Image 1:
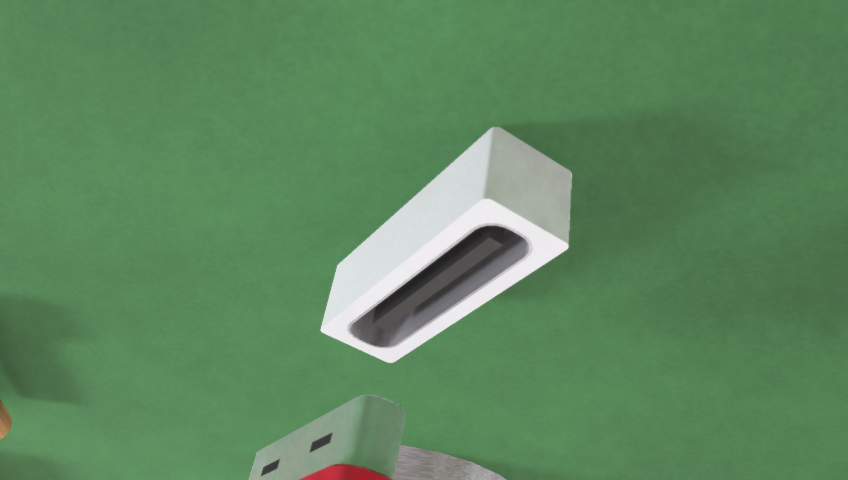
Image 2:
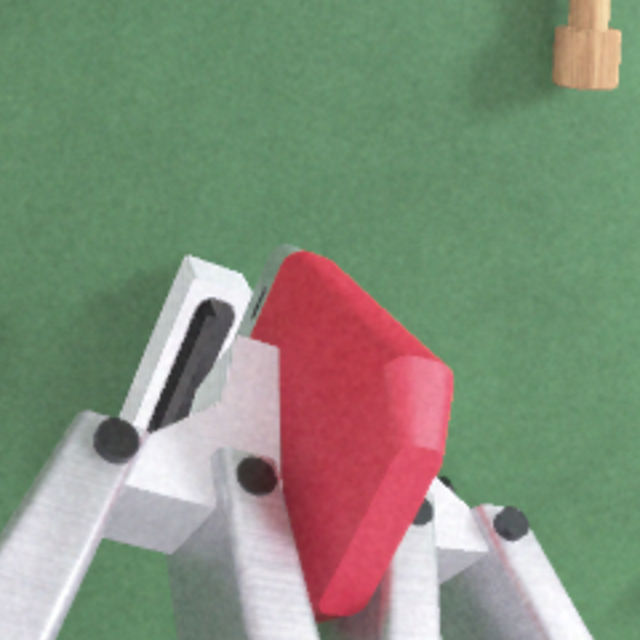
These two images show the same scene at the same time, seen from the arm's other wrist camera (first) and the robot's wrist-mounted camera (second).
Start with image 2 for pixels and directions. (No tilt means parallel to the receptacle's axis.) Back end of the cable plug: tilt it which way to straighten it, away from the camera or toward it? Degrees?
Away from the camera, 2°
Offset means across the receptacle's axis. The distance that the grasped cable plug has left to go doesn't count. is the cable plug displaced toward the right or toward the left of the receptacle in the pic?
toward the right
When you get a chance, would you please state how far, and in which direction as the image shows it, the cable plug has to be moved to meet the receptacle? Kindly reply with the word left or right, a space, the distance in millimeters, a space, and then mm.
left 13 mm
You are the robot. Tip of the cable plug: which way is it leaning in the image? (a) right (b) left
b
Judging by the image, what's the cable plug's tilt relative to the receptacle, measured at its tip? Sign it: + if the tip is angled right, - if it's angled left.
-2°
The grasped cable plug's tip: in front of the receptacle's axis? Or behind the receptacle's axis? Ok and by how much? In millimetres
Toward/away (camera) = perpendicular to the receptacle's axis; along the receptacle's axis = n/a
In front, 12 mm
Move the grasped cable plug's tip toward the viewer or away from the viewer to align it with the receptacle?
Away
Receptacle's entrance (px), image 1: x=431, y=293
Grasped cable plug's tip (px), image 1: x=325, y=434
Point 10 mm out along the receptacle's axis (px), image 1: x=419, y=362
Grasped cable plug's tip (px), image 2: x=253, y=340
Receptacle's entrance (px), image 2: x=186, y=381
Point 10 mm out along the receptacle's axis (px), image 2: x=195, y=411
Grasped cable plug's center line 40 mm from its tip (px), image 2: x=343, y=484
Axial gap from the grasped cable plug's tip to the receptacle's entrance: 15 mm
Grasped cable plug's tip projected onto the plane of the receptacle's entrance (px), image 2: x=234, y=301
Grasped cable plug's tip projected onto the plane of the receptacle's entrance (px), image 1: x=348, y=336
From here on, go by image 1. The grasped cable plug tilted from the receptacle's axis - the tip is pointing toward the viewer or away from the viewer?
Toward
